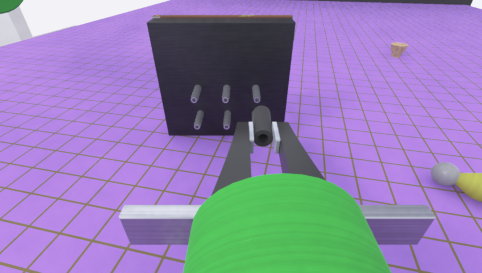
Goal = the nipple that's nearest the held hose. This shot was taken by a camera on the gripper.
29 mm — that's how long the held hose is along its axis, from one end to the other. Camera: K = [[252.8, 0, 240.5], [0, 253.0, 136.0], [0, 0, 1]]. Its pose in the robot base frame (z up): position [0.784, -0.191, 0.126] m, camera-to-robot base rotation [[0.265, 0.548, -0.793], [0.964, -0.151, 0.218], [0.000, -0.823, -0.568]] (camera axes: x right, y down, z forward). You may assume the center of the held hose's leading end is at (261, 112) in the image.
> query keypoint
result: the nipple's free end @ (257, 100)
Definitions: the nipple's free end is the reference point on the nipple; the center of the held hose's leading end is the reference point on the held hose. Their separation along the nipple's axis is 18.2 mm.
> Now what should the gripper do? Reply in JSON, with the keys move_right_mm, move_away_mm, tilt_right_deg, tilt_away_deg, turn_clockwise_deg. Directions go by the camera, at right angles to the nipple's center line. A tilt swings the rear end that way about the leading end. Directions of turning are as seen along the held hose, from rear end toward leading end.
{"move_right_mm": -1.8, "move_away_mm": -0.4, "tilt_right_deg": 2, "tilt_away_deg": 1, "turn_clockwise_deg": 0}
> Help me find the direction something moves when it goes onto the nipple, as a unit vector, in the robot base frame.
[-0.96, 0.27, 0.00]
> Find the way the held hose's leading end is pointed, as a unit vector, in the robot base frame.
[-0.95, 0.30, 0.00]
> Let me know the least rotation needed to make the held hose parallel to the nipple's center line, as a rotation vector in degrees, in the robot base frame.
[0, 0, 2]
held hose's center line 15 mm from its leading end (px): (262, 125)
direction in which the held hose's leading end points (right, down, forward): [0.04, -0.56, 0.82]
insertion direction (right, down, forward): [0.00, -0.57, 0.82]
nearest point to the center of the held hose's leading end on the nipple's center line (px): (258, 112)
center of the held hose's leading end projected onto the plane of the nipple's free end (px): (259, 100)
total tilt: 2.1°
